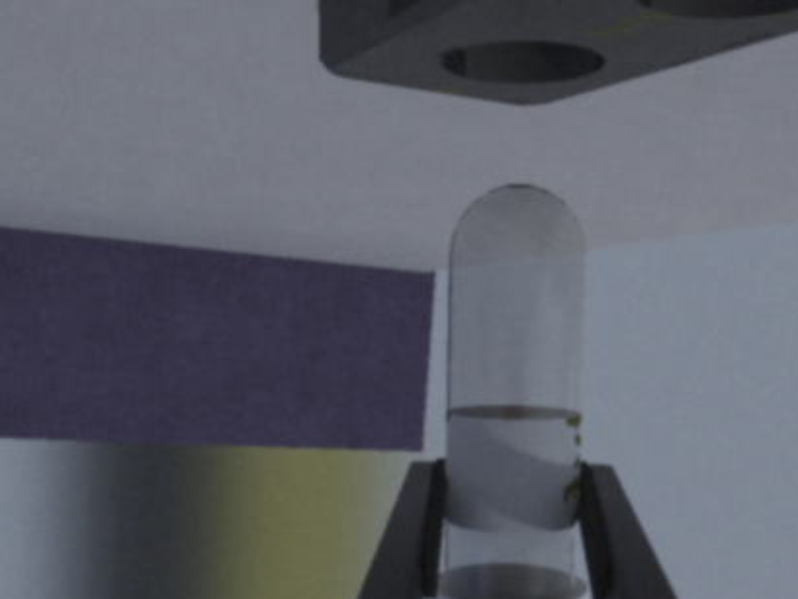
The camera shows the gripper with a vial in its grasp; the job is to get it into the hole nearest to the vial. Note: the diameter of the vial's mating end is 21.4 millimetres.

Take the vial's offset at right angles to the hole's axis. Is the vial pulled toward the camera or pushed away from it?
pulled
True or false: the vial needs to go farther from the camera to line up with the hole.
True
